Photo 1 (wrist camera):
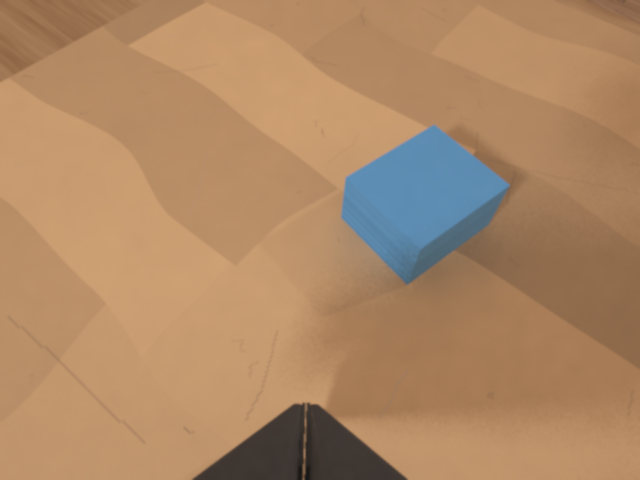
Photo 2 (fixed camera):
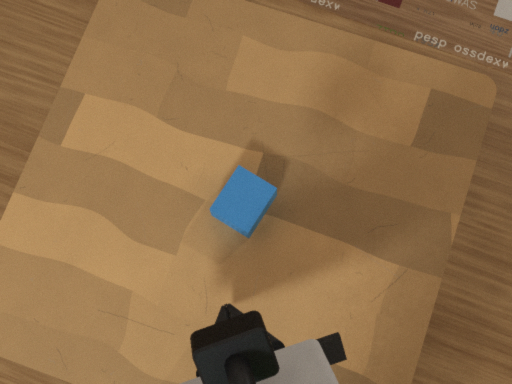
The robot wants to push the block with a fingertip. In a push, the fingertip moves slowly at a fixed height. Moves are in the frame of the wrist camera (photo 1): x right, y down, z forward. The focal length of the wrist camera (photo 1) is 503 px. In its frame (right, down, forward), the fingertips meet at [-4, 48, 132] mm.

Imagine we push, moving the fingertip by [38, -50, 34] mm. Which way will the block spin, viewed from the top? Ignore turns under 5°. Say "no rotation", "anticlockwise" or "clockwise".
anticlockwise

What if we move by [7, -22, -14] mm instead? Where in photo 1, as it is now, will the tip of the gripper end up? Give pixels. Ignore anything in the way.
[332, 353]

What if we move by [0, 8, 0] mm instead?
[305, 453]

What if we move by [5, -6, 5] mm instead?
[325, 394]

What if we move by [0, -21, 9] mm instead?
[306, 336]
